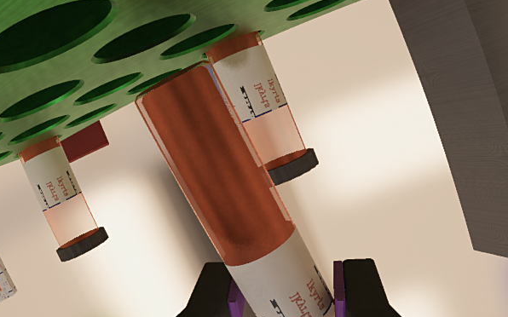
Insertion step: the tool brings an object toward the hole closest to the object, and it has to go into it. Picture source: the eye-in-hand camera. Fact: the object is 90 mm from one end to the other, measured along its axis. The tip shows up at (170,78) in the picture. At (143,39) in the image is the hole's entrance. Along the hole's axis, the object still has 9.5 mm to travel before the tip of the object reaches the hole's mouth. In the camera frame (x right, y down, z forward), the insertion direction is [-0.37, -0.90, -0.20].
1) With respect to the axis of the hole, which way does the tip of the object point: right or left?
Left
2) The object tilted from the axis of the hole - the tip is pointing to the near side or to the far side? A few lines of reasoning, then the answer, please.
If it were straight, the object would be seen about 83° from end-on
It's seen about 87° from end-on
Its tail end leans 87 - 83 = 4° to the far side, so its tip points to the near side
Final answer: Near side
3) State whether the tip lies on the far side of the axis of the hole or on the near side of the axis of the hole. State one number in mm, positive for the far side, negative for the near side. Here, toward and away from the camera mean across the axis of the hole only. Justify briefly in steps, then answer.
Tip at (170,78), hole at (143,39)
Gap along the axis ≈ 9.5 mm
Pushed straight in, it lands at (155,41)
Its miss has a component of 5.9 px to the far side
Scale that way ≈ 0.95 px/mm
Offset = 5.9 / 0.95 = 6.2 mm
Final answer: 6.2
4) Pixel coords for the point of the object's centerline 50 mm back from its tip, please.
(268,260)
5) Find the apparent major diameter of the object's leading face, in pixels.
78 px
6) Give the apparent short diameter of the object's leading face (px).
5 px
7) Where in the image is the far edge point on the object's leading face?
(170,80)
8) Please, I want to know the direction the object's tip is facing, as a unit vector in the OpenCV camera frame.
[-0.44, -0.86, -0.28]
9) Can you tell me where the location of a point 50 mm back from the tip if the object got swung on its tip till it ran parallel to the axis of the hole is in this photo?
(255,272)
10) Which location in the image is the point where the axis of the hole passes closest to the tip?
(159,78)
